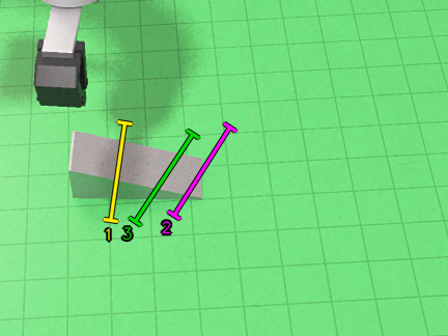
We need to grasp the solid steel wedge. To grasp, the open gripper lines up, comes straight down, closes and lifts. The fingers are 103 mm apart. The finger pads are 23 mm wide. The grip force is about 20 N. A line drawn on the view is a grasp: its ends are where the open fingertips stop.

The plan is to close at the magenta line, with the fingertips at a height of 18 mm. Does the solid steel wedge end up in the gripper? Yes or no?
No
